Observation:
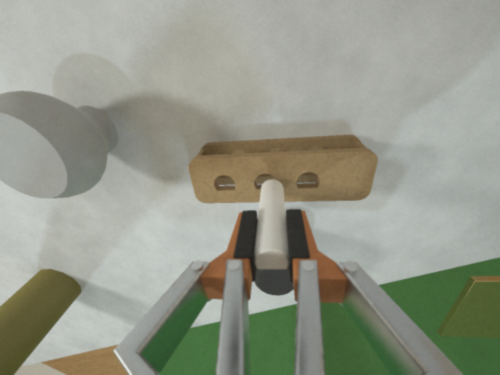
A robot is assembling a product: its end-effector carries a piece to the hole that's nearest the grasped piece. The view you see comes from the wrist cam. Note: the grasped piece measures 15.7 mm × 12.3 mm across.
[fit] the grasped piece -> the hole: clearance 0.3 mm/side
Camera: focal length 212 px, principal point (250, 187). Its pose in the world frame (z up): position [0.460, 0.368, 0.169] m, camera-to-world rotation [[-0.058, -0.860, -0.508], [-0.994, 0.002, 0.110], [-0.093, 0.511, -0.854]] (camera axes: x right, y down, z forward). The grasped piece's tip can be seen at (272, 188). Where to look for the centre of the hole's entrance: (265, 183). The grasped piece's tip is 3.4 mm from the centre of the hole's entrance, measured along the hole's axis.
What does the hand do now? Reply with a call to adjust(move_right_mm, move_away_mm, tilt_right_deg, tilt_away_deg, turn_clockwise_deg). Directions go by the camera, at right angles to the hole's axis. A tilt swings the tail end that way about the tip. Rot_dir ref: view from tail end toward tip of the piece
adjust(-5.1, -2.0, 0, 2, 1)

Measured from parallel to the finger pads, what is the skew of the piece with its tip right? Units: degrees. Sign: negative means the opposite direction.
0

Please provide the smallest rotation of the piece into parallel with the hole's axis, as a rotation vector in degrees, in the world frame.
[0, -2, 0]

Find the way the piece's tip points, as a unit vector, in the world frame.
[-0.04, 0.00, -1.00]

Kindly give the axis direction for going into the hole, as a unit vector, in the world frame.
[0.00, 0.00, -1.00]

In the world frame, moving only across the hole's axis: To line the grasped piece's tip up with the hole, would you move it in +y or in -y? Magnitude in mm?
+y, 5 mm

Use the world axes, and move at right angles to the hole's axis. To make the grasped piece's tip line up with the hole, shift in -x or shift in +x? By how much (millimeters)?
+x, 2 mm

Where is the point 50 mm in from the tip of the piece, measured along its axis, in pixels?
(271, 236)

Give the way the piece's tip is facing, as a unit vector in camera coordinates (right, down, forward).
[0.10, -0.48, 0.87]

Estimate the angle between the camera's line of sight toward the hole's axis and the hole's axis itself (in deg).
30 degrees

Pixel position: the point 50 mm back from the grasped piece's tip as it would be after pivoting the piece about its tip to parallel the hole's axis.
(271, 239)

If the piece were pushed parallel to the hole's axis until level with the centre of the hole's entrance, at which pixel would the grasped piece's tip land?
(272, 186)

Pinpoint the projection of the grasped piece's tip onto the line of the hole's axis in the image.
(265, 186)
